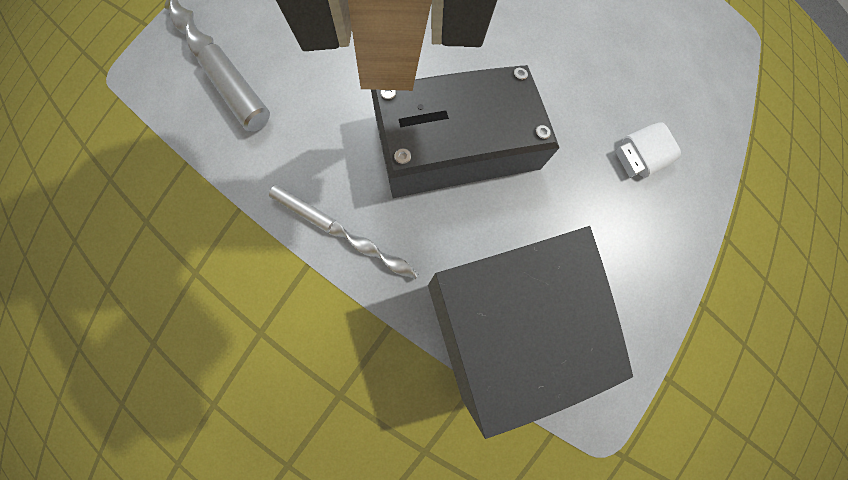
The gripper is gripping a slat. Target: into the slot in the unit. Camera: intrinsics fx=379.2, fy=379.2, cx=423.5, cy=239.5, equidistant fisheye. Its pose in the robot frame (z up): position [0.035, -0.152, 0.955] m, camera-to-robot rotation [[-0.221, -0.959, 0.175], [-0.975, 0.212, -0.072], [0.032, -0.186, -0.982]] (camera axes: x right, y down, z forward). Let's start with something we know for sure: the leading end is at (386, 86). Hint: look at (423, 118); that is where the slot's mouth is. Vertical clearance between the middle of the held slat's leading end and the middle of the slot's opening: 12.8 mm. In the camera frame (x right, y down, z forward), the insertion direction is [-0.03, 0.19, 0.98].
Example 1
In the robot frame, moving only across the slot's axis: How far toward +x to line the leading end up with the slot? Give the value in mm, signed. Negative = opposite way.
-6.8
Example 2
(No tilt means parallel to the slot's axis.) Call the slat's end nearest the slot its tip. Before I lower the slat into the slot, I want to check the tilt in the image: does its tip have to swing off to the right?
Yes
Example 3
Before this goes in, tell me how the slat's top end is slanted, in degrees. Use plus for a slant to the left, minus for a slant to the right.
-3.7°
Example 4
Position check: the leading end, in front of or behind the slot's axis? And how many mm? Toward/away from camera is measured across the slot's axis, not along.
behind, 4.8 mm
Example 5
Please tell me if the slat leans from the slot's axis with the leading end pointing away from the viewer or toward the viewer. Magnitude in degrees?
away, 11.7 degrees
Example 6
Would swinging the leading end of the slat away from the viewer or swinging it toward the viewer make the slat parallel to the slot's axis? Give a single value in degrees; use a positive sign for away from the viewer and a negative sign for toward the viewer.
-11.7
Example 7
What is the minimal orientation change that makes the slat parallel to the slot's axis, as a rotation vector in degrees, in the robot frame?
[-1, 12, 0]
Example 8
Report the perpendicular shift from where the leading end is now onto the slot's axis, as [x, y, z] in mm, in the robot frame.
[-6.8, -10.2, 0.0]
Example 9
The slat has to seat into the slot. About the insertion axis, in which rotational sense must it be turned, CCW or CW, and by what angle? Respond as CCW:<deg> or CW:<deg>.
CCW:13.1
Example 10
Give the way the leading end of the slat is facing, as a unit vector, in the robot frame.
[0.21, 0.03, -0.98]
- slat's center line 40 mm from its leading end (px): (389, 15)
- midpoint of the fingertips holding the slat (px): (391, 31)
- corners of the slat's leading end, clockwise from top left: (361, 81), (412, 82), (412, 91), (360, 89)
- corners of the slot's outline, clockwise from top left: (398, 118), (446, 110), (448, 118), (400, 127)
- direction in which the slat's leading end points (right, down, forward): [-0.10, -0.01, 0.99]
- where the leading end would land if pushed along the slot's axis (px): (388, 107)
